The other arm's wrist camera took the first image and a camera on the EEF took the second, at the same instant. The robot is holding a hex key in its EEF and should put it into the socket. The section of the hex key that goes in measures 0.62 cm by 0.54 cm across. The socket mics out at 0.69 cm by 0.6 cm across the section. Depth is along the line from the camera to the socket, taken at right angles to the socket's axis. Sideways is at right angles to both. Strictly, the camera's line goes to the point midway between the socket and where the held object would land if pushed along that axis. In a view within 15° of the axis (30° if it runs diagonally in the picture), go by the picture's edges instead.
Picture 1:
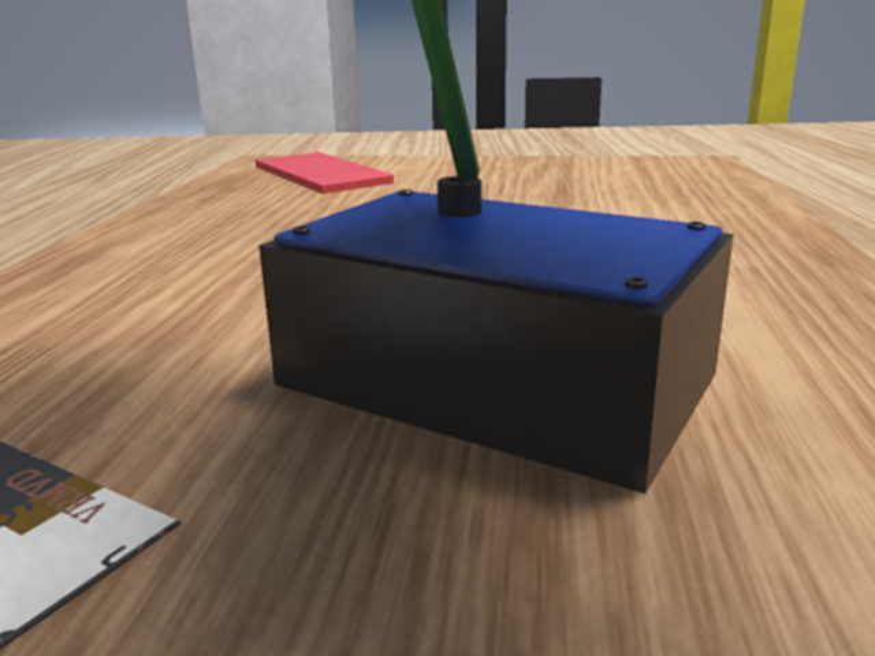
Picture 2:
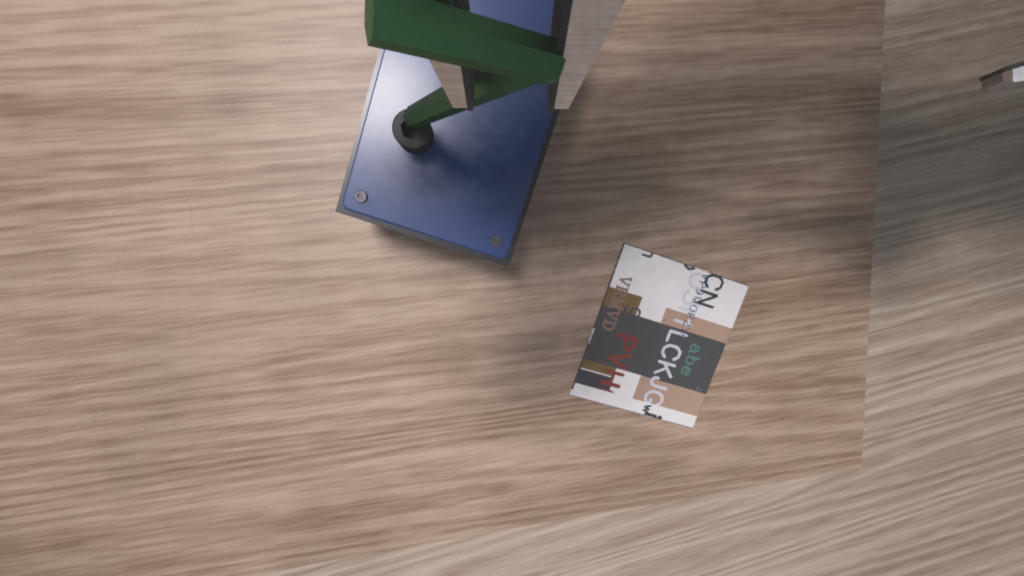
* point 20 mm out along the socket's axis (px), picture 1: (458, 99)
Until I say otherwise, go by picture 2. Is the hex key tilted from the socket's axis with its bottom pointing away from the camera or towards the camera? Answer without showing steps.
away
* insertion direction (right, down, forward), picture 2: [-0.11, -0.14, 0.98]
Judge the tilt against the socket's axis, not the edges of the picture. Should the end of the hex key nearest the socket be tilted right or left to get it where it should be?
right
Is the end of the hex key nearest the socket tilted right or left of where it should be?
left
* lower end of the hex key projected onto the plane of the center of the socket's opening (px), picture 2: (413, 118)
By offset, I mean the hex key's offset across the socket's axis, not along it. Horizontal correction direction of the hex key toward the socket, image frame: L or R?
L
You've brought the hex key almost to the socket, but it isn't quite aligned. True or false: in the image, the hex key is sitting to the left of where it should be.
False
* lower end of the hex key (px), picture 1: (469, 175)
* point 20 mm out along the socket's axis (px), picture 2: (398, 105)
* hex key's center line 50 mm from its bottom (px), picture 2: (487, 82)
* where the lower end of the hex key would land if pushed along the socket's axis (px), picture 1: (469, 180)
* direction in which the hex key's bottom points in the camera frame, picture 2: [-0.50, -0.25, 0.83]
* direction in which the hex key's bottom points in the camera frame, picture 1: [0.23, 0.70, 0.67]
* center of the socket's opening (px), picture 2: (411, 128)
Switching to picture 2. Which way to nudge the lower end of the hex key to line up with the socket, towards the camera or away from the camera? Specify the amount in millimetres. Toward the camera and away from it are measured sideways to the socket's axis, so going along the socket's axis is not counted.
towards, 2.1 mm
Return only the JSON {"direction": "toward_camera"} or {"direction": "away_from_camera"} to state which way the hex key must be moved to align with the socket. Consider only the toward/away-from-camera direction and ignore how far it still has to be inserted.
{"direction": "toward_camera"}
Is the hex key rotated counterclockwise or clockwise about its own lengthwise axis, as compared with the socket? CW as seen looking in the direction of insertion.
counterclockwise
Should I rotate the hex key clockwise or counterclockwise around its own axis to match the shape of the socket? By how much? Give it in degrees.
clockwise, 18°
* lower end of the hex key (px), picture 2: (412, 117)
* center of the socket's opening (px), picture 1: (459, 179)
